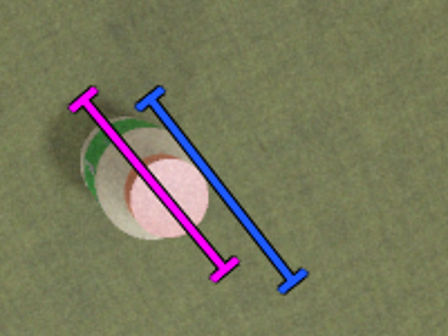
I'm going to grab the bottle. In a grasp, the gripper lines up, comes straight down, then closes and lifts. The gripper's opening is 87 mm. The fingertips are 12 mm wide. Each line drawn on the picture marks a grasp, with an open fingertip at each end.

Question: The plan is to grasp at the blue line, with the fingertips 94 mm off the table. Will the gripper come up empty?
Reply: Yes
